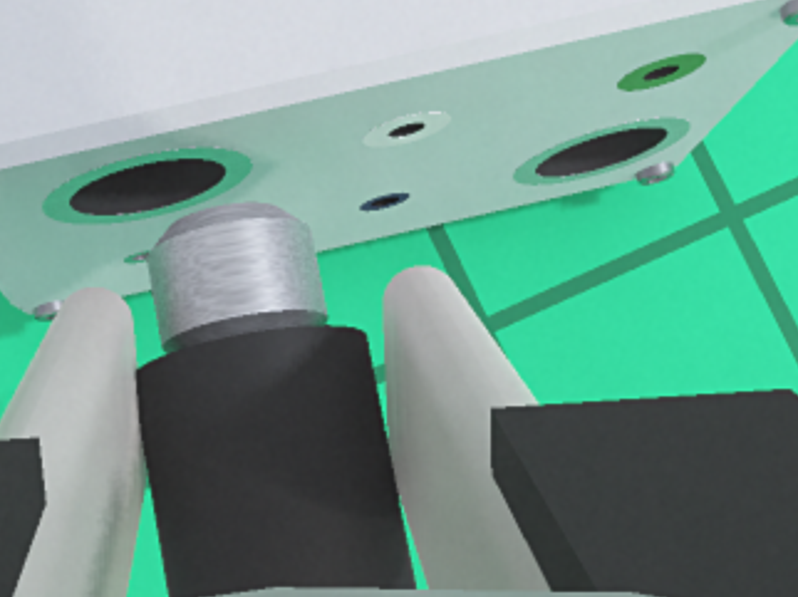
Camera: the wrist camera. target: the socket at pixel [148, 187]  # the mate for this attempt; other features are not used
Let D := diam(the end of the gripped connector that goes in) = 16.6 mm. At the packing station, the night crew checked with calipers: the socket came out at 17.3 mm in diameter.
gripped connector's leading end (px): (225,222)
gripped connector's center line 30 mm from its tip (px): (279,520)
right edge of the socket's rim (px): (226,170)
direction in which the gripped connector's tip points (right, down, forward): [-0.18, -0.97, 0.16]
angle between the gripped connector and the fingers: 64°

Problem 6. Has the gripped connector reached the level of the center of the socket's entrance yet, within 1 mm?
no
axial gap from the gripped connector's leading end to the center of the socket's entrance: 9 mm
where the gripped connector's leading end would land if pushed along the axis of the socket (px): (205,139)
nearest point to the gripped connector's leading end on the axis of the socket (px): (166,265)

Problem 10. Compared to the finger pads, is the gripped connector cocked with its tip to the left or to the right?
left

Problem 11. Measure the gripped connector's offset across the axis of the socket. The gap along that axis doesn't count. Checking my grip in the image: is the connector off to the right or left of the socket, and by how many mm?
Right, 7 mm

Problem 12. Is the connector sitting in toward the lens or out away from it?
in

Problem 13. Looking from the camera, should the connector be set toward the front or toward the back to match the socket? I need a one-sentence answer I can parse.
It should be set toward the back.

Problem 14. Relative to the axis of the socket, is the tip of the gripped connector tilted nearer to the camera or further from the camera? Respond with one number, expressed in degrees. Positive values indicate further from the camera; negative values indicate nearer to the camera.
2

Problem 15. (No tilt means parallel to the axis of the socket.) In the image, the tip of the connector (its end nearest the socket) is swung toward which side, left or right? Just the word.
right

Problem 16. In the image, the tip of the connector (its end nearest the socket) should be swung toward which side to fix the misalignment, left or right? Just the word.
left
